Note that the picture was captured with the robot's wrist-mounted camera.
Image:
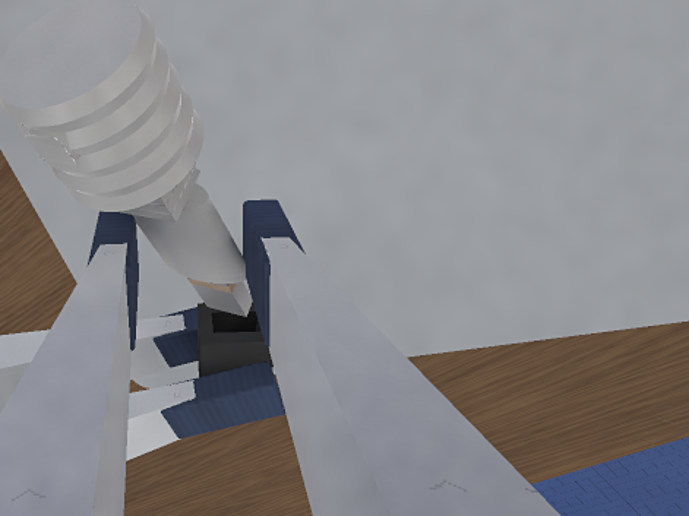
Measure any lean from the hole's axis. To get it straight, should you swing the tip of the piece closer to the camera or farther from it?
closer
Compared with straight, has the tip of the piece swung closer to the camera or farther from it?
farther
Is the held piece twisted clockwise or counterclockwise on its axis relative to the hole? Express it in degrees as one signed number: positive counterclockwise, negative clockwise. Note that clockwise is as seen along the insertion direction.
-28
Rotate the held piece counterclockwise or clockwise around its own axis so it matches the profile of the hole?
counterclockwise
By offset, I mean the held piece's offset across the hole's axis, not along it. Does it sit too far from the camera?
No.
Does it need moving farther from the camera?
Yes.
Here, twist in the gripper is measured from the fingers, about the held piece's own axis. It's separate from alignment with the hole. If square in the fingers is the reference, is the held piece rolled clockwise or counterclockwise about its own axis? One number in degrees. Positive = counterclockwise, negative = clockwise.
-27
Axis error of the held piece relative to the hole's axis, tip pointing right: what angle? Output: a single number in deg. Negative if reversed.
19
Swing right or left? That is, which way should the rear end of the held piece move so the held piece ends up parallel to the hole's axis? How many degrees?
19° right
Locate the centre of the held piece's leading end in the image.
(230, 304)
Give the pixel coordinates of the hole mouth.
(235, 321)
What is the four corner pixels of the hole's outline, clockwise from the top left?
(211, 312), (257, 311), (261, 331), (213, 332)
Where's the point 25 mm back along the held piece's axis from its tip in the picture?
(196, 251)
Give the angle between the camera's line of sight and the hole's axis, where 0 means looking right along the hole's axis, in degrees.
34
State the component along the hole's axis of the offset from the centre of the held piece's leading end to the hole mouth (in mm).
12
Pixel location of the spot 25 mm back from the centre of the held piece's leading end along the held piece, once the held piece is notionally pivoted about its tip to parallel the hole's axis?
(234, 237)
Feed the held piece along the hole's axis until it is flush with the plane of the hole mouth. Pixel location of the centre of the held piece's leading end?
(228, 331)
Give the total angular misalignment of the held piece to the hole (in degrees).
21
